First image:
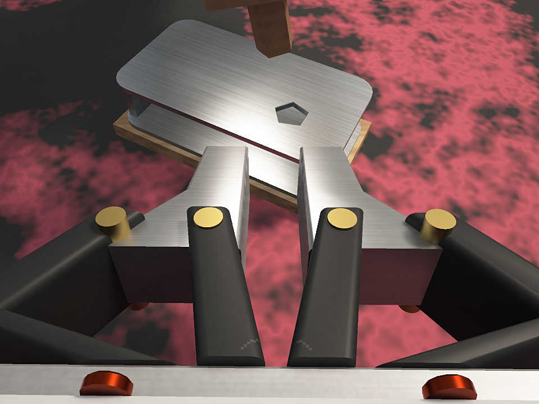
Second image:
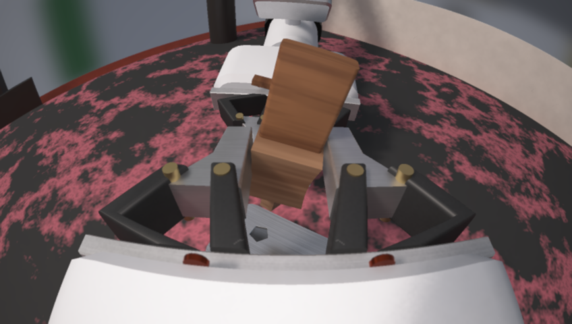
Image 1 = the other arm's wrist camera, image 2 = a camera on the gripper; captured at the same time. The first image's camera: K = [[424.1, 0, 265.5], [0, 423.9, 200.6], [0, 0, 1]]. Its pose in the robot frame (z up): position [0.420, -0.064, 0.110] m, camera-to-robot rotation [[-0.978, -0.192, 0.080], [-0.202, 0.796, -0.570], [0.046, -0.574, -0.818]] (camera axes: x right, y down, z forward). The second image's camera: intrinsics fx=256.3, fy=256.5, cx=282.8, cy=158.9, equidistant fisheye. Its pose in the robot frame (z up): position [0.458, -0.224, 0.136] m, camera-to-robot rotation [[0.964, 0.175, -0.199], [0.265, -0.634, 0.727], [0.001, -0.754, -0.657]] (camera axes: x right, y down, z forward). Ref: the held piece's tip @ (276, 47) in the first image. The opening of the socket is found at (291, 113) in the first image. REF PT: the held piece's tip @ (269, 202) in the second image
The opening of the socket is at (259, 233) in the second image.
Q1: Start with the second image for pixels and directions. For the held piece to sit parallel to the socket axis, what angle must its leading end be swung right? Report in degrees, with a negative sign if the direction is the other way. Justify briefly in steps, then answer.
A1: Leading end at (269, 202)
50 mm back along its center line: (299, 115)
If it were straight, that would be at (264, 102)
The difference has a component of 32.8 px right
At about 3.15 px/mm, that's 32.8 / 3.15 = 10.4 mm
Its back end leans asin(10.4 / 50) = 12° that way, so its leading end points left
=> +12
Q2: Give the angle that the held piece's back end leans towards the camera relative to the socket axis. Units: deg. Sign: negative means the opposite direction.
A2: +8
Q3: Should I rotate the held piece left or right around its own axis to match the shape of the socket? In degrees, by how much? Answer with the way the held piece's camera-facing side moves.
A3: 22° left
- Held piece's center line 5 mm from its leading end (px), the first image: (272, 28)
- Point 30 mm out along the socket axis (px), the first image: (303, 20)
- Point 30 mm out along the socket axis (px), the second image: (254, 195)
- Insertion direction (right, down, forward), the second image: [0.00, 0.75, 0.66]
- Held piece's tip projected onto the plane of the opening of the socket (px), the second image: (271, 231)
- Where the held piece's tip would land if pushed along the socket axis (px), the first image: (270, 117)
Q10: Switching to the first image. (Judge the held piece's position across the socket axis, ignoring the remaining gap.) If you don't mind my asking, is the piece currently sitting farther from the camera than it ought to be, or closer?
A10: closer
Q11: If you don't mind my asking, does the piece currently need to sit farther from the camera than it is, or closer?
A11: farther
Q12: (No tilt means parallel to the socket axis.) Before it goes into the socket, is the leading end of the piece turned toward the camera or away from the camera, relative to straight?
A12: toward
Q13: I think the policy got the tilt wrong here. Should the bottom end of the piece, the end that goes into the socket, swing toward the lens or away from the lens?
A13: away
